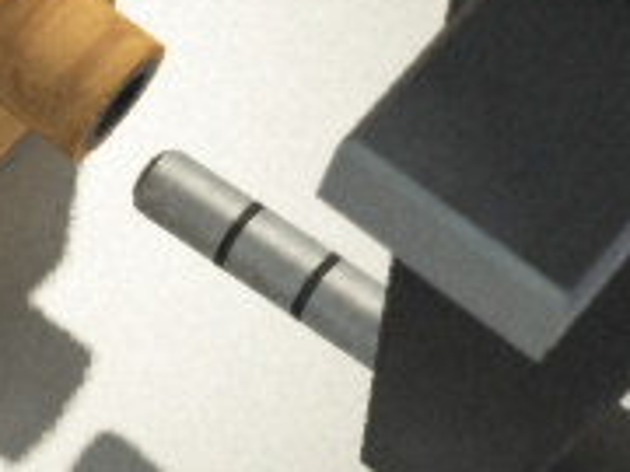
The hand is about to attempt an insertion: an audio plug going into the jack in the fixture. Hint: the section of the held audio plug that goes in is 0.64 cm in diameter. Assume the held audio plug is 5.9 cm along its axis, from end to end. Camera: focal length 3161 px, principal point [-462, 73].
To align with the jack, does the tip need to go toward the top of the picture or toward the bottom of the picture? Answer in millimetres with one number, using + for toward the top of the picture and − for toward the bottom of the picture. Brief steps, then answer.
Tip at [148, 173], jack at [119, 104]
Gap along the axis ≈ 5.2 mm
Pushed straight in, it lands at [98, 135]
Its miss has a component of 38.3 px toward the bottom of the picture
Scale that way ≈ 12.02 px/mm
Offset = 38.3 / 12.02 = 3.2 mm
=> 3.2
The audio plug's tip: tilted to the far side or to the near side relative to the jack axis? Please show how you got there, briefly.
If it were straight, the audio plug would be seen about 80° from end-on
It's seen about 75° from end-on
Its back end leans 80 - 75 = 5° to the near side, so its tip points to the far side
=> far side
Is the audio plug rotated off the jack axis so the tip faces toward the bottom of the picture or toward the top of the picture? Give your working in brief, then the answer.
Tip at [148, 173]
30 mm back along its center line: [455, 380]
If it were straight, that would be at [446, 399]
The difference has a component of 21.4 px toward the top of the picture
At about 12.61 px/mm, that's 21.4 / 12.61 = 1.7 mm
Its back end leans asin(1.7 / 30) = 3° that way, so its tip points toward the bottom of the picture
=> down
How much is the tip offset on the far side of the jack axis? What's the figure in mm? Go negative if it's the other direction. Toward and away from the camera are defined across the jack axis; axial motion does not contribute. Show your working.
Tip at [148, 173], jack at [119, 104]
Gap along the axis ≈ 5.2 mm
Pushed straight in, it lands at [98, 135]
Its miss has a component of 2.7 px to the far side
Scale that way ≈ 2.25 px/mm
Offset = 2.7 / 2.25 = 1.2 mm
=> 1.2
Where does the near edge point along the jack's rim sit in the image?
[114, 99]
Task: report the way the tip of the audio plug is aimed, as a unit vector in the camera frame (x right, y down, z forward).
[-0.73, -0.53, 0.43]
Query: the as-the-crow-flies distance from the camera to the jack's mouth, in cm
26.8 cm
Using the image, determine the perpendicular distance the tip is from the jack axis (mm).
3.4 mm
